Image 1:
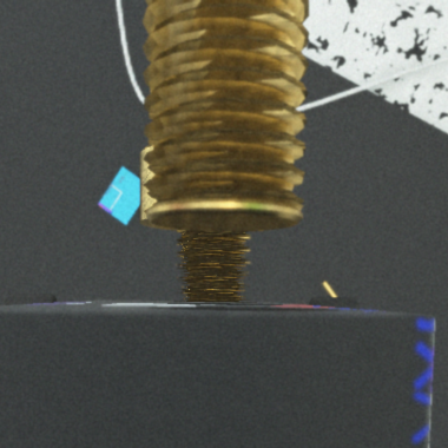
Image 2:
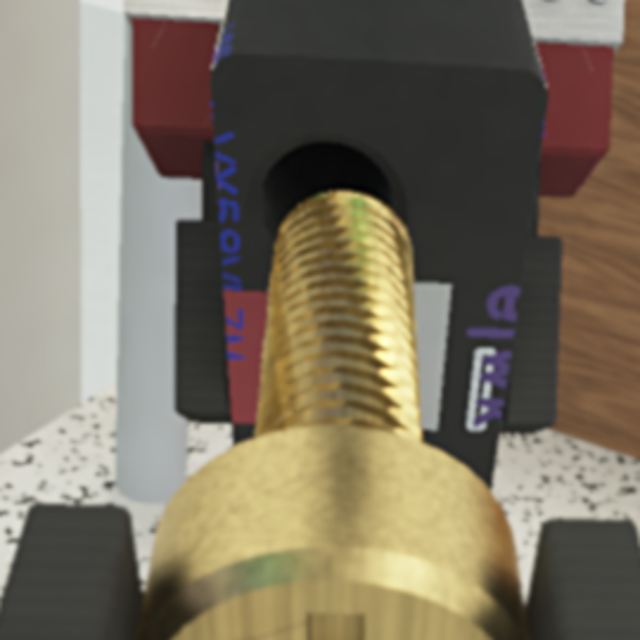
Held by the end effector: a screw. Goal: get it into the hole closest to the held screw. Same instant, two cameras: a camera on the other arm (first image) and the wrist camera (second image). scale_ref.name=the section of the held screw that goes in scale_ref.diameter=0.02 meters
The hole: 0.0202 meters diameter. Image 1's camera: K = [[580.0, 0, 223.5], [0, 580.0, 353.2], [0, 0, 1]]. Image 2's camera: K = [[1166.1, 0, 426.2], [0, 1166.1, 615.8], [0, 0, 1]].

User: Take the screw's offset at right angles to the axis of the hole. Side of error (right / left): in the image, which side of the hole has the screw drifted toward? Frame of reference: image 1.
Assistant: Left

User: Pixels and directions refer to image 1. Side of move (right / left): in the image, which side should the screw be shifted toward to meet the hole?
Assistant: Right
